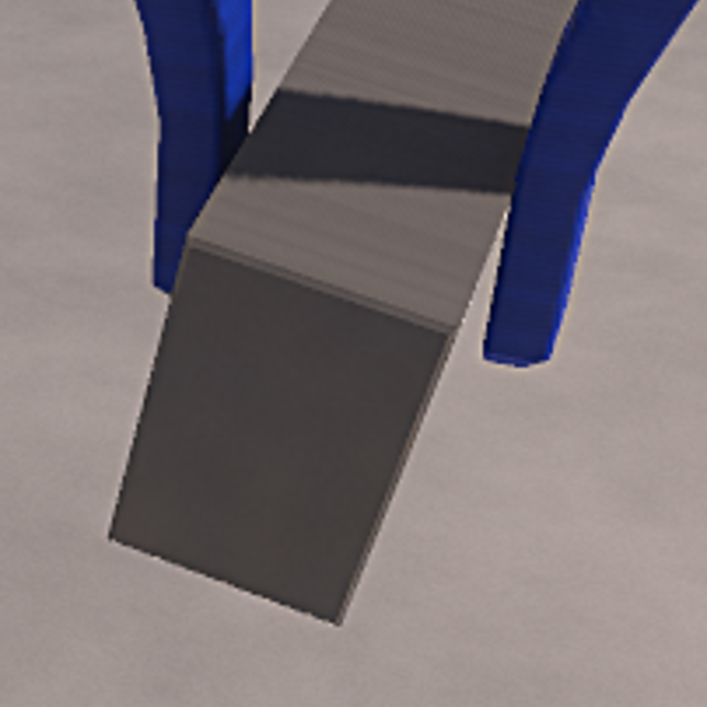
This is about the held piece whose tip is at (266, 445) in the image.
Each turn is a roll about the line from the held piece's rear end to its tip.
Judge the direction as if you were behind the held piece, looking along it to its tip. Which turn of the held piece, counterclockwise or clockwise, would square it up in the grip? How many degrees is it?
clockwise, 9 degrees
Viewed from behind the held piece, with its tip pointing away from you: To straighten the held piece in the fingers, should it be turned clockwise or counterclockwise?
clockwise
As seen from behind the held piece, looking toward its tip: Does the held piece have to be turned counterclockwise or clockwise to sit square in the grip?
clockwise
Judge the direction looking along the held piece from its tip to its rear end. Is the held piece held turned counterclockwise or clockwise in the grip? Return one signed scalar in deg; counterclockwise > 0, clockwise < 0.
-9
